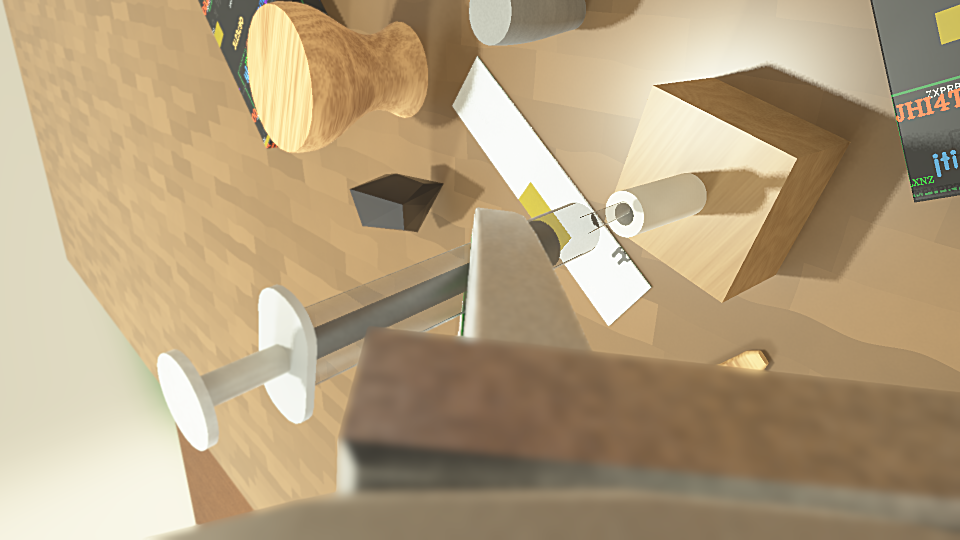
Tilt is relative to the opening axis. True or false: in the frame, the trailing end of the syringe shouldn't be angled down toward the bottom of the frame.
True
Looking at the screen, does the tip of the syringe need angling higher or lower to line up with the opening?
Lower
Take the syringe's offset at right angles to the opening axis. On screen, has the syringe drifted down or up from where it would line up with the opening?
Up
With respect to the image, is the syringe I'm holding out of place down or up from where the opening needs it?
up
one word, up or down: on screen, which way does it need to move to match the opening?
down
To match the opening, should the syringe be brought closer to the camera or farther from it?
Farther
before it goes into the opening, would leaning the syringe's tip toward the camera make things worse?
no
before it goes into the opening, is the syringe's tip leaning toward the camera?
no
